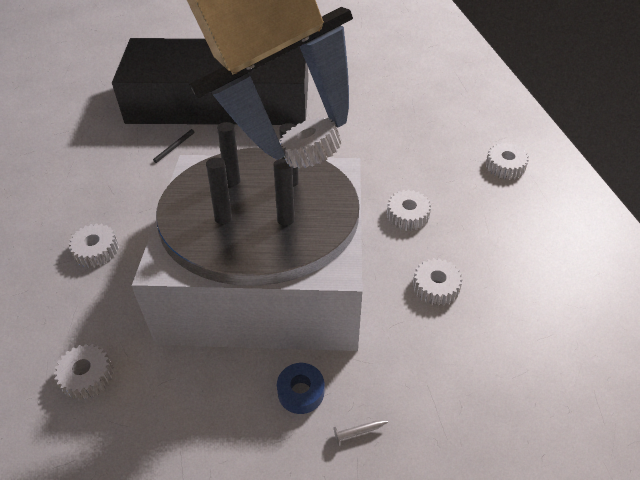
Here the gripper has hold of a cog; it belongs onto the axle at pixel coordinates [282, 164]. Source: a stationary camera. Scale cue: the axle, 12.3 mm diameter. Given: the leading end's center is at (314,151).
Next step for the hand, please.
Swing the cog's rear end 19.8 degrees right and 6.4 degrees to the near side, pivoting on its leading end. Move the cog 20.1 mm left and 5.6 mm to the far side. Then push it straight on.
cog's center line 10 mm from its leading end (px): (308,137)
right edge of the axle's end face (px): (292,163)
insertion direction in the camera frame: [0.00, 0.74, 0.67]
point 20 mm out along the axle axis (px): (281,137)

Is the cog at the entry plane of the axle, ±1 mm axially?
no
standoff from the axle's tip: 13.1 mm
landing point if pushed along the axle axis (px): (314,168)
